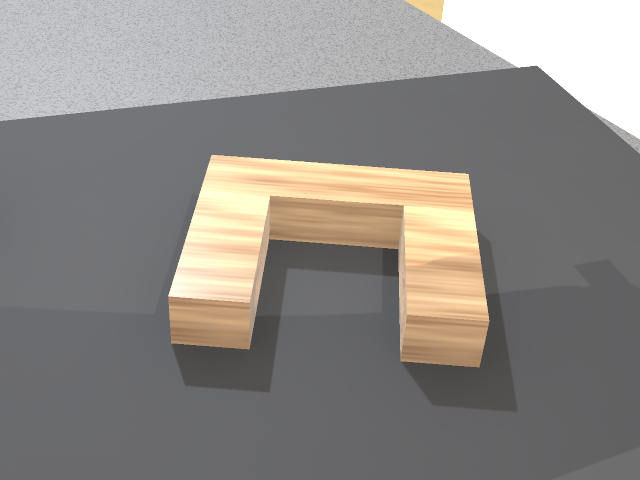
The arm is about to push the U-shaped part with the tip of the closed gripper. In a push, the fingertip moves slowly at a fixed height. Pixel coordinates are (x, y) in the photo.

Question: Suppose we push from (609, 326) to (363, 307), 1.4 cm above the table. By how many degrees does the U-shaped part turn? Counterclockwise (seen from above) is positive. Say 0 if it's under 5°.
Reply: -27
